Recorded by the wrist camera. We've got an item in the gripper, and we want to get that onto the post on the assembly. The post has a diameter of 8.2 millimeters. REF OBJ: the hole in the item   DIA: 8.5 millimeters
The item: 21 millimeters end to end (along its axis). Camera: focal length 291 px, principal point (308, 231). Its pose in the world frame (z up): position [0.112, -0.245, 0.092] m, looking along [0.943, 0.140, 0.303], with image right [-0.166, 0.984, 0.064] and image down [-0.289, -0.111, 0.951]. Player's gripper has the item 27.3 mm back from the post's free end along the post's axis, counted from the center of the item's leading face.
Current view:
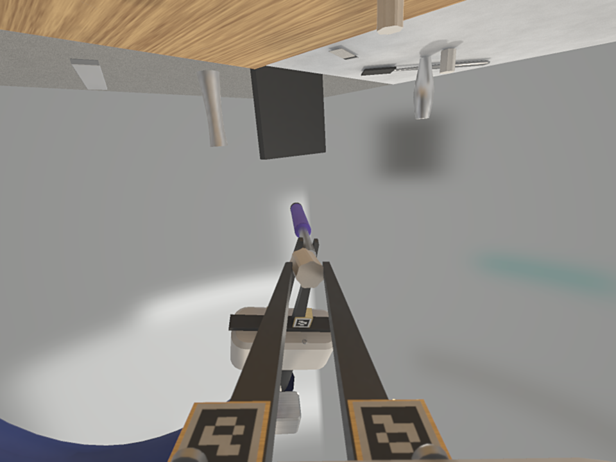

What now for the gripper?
Swing the item's rear end 7° to the left, pivoting on its leading end. Shift the item 5 mm to the right and 9 mm away from the viewer. Then slide it straight on.
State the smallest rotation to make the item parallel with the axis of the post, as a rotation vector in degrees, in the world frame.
[0, 0, 7]
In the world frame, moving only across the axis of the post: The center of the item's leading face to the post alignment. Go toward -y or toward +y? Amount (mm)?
+y, 7 mm
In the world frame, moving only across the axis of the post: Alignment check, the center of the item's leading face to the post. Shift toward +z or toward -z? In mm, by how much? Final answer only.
+z, 8 mm
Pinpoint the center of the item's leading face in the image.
(302, 260)
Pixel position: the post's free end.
(310, 255)
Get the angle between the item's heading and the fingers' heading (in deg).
12°
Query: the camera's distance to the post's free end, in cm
19.6 cm
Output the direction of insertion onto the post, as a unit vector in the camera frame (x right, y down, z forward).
[-0.09, -0.26, 0.96]
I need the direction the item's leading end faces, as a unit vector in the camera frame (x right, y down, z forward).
[-0.22, -0.25, 0.94]
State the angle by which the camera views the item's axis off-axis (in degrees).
24°
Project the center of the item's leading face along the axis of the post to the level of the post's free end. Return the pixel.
(299, 245)
